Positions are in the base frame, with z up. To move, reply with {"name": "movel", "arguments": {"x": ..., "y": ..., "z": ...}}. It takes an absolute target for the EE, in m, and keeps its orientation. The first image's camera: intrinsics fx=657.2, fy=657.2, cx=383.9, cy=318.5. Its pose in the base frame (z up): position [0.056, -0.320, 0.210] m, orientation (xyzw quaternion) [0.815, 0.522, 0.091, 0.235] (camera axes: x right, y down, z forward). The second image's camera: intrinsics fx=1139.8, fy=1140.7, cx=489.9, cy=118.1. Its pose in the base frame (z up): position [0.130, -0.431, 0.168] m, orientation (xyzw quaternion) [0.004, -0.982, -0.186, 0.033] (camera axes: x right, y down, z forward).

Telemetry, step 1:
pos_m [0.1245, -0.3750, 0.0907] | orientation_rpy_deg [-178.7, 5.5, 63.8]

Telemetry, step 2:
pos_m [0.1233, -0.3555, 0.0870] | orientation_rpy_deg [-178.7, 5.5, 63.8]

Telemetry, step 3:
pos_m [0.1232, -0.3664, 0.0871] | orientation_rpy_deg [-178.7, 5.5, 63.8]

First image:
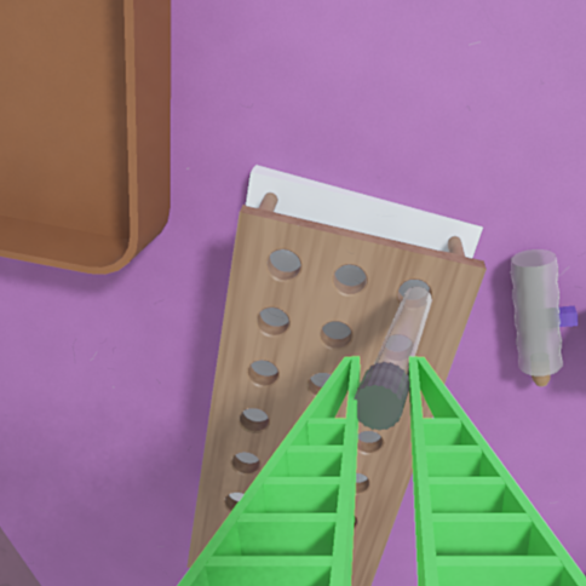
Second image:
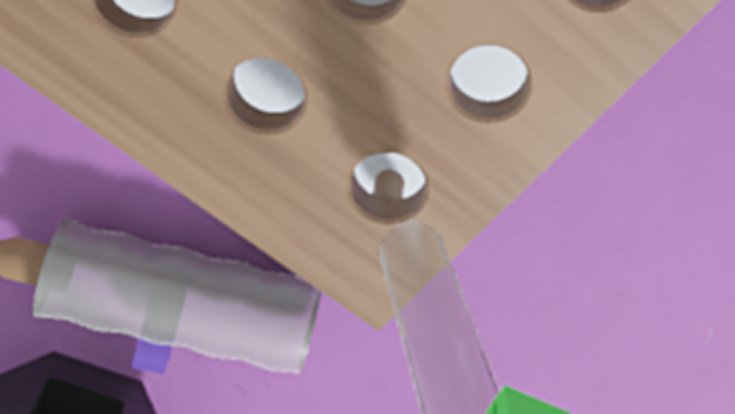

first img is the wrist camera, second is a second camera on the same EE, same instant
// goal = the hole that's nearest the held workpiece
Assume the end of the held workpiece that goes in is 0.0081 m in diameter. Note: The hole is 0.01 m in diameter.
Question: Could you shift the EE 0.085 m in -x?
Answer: {"name": "movel", "arguments": {"x": 0.0382, "y": -0.3664, "z": 0.0871}}
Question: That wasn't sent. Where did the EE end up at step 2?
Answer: [0.1233, -0.3555, 0.0870]
